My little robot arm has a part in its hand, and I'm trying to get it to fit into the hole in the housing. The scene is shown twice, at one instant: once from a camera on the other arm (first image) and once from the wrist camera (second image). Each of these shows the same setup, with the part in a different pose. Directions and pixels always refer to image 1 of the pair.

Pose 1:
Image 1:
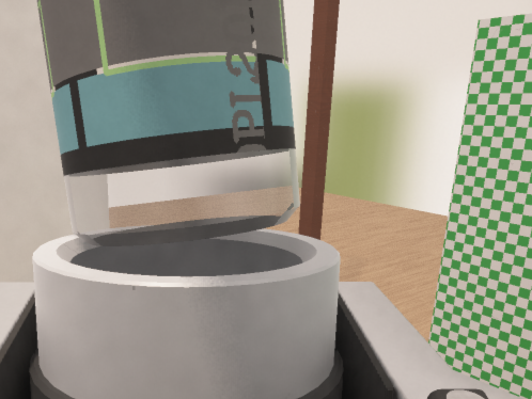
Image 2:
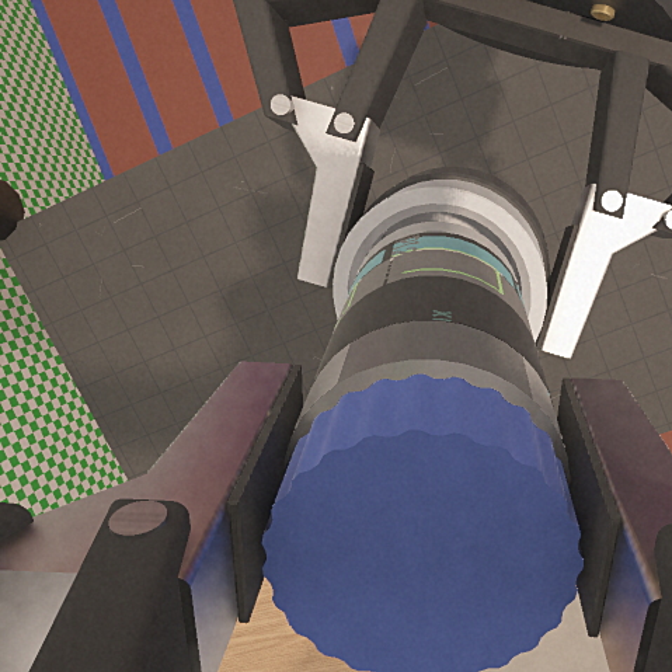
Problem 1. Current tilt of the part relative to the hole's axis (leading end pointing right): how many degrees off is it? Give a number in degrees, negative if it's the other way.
7

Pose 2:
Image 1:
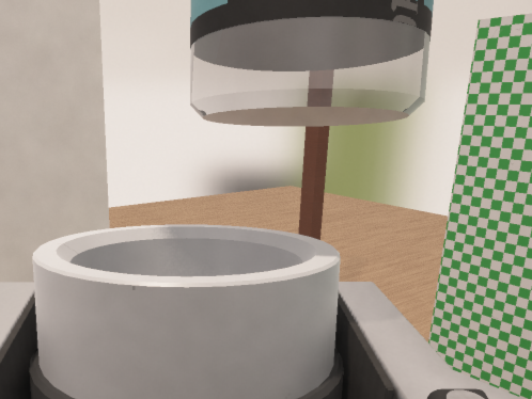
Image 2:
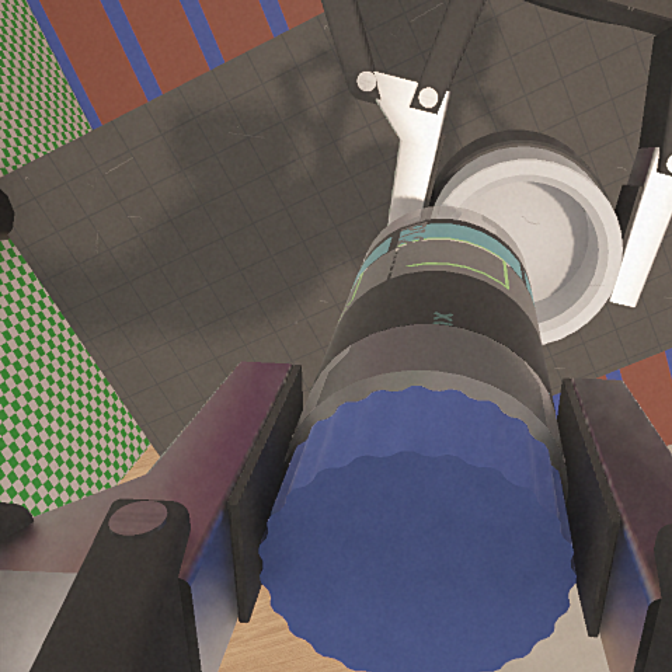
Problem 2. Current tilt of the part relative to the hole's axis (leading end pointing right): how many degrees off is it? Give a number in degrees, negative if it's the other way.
0

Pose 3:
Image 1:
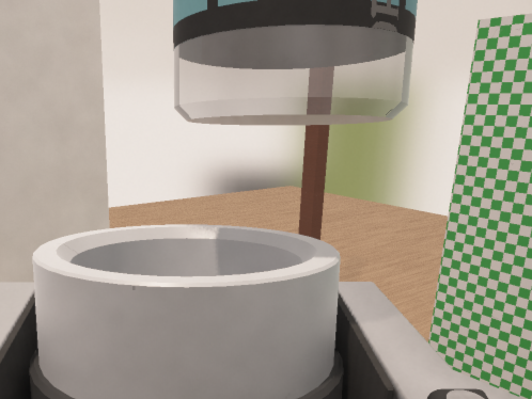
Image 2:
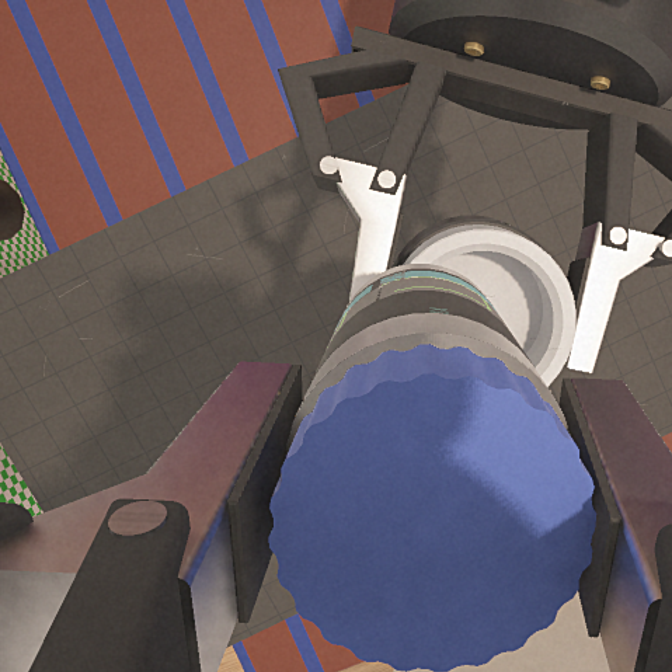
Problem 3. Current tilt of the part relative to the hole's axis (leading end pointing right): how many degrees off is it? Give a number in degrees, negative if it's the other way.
0
